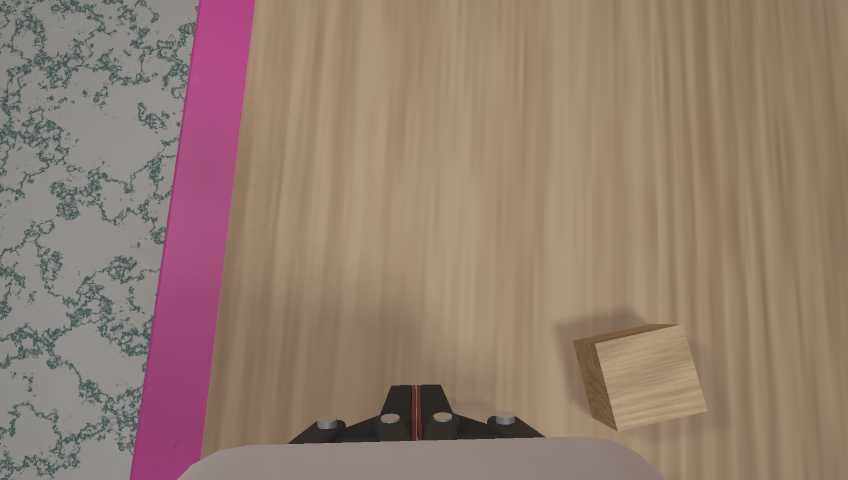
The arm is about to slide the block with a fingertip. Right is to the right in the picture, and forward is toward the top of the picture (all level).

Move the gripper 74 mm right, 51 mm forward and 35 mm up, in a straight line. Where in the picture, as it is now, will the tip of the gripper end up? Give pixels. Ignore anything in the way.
(703, 241)

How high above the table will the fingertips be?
51 mm

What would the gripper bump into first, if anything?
Nothing

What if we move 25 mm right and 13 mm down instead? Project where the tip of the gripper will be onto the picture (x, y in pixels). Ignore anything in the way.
(489, 414)
